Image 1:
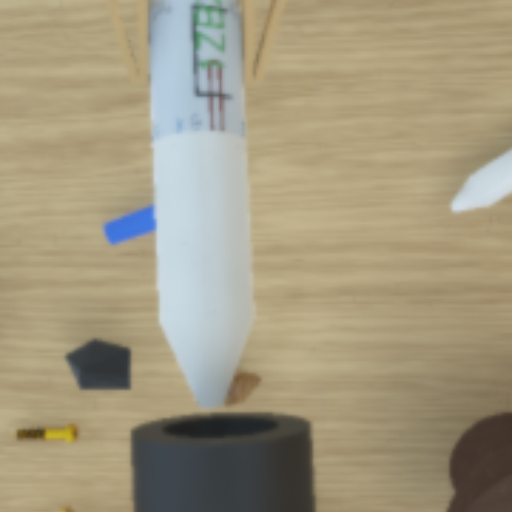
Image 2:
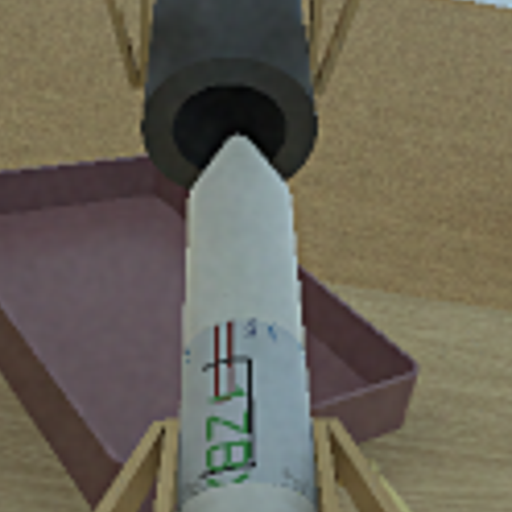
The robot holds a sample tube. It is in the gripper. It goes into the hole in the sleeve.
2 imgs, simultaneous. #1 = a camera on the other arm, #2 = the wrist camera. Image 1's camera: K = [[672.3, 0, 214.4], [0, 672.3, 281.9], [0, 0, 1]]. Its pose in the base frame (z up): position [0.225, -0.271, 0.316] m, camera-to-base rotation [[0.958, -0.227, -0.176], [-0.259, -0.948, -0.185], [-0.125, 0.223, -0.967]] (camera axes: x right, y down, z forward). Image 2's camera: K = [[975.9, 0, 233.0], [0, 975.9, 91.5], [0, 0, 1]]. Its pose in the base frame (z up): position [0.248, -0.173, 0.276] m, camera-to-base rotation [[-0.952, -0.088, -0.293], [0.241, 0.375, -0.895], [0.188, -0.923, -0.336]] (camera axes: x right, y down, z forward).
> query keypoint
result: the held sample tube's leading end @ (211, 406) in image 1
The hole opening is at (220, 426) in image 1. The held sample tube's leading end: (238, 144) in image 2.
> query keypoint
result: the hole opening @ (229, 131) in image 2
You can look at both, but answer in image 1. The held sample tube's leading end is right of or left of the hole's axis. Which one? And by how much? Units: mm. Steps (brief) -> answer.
Tip at (211, 406), hole at (220, 426)
Gap along the axis ≈ 3.3 mm
Pushed straight in, it lands at (211, 426)
Its miss has a component of 8.8 px left
Scale that way ≈ 6.23 px/mm
Offset = 8.8 / 6.23 = 1.4 mm
So: left, 1.4 mm

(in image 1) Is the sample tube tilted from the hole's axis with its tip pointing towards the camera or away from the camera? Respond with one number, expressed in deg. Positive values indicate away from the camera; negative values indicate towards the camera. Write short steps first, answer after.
If it were straight, the sample tube would be seen about 82° from end-on
It's seen about 83° from end-on
Its rear end leans 83 - 82 = 1° away from the camera, so its tip points towards the camera
So: -1
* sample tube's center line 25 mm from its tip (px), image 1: (204, 251)
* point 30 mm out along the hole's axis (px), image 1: (212, 240)
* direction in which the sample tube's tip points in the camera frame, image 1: [0.04, 1.00, -0.06]
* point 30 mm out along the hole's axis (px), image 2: (231, 264)
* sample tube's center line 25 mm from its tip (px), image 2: (241, 258)
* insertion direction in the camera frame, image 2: [-0.01, -0.58, 0.82]
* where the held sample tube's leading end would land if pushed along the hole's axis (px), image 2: (238, 131)
